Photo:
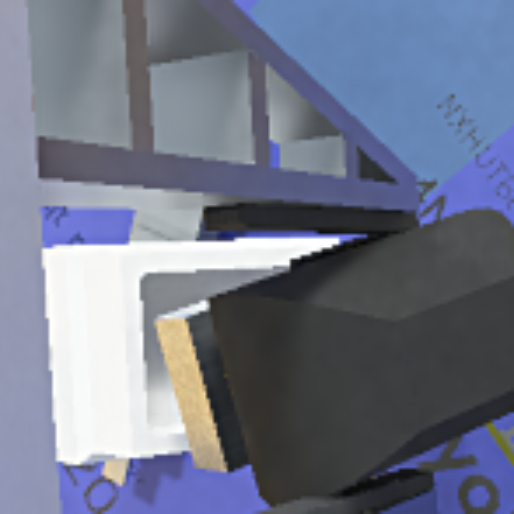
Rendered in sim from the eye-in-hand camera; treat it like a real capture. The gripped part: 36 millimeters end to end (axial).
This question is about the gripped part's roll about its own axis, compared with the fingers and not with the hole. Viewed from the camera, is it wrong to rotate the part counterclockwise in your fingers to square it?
Yes
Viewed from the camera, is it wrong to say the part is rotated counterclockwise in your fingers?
No
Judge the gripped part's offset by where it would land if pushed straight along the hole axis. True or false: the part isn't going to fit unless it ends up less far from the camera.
False
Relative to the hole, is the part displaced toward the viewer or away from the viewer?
Toward the viewer
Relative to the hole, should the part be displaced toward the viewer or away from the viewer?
Away from the viewer
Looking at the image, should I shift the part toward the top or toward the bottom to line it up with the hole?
Shift it toward the top of the image.
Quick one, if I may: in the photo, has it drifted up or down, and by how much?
Down, 1 mm
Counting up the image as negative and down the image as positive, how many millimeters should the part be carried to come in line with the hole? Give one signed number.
-1 mm
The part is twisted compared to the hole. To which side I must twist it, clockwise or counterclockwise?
Clockwise
